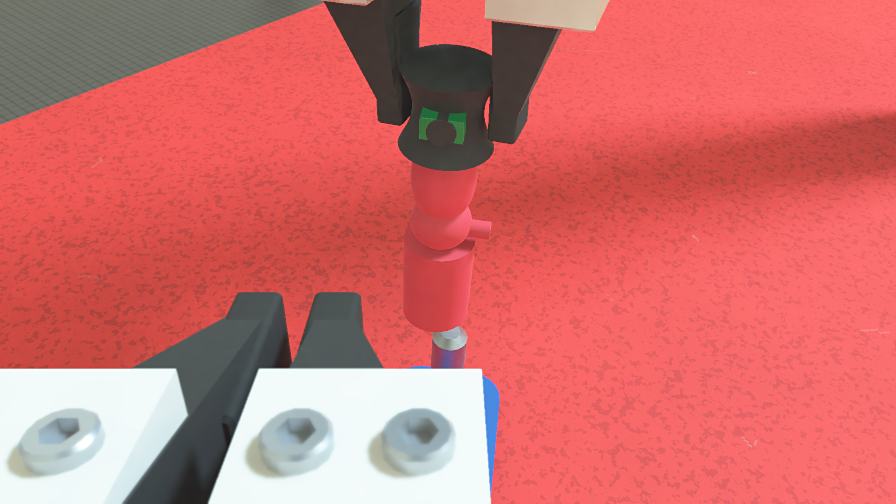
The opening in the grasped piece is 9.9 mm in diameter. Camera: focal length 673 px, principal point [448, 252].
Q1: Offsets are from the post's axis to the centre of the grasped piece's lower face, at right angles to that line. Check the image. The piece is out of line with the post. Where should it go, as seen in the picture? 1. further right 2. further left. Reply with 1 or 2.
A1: 1
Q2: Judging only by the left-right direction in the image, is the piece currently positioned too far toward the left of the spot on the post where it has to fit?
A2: Yes
